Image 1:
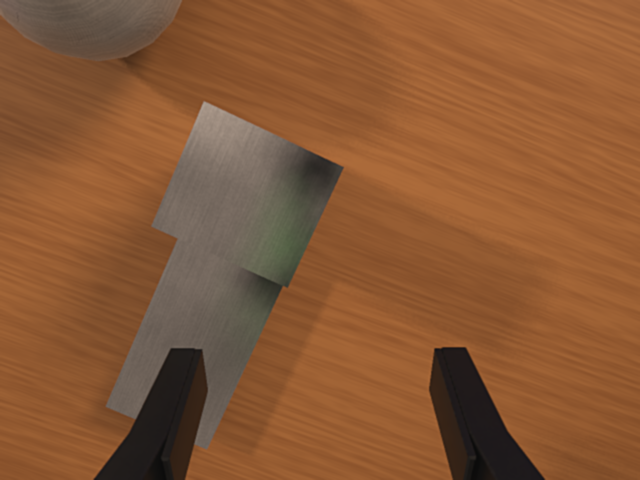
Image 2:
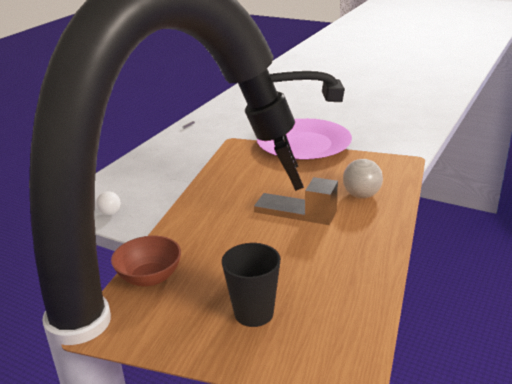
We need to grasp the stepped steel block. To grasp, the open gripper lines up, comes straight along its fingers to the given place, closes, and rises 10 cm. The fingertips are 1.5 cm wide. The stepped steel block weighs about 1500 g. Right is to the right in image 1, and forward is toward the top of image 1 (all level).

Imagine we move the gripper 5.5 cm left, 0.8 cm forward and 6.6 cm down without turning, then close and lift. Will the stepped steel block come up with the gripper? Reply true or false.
false

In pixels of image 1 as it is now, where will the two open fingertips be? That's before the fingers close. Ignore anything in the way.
[103, 285] and [258, 284]

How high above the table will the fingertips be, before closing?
2.7 cm

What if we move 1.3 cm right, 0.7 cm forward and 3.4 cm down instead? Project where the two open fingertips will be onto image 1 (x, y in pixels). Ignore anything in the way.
[266, 311] and [449, 311]

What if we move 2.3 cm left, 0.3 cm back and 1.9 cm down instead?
[144, 353] and [342, 352]

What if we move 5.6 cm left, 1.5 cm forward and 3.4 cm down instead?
[58, 288] and [243, 288]

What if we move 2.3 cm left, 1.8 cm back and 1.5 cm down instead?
[144, 407] and [345, 407]
